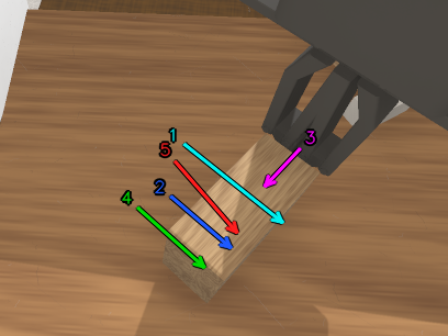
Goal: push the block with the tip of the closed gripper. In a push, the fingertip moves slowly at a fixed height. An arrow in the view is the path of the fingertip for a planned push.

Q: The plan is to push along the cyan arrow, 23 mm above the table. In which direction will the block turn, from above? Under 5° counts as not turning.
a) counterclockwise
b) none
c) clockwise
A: c
